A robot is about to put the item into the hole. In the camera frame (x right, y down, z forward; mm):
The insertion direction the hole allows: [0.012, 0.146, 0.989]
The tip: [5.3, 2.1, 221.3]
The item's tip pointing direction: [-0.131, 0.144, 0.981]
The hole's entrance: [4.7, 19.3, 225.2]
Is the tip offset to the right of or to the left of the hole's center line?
Right
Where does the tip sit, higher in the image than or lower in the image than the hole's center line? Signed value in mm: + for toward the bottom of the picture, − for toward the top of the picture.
-16.5
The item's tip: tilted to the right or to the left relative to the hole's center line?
Left
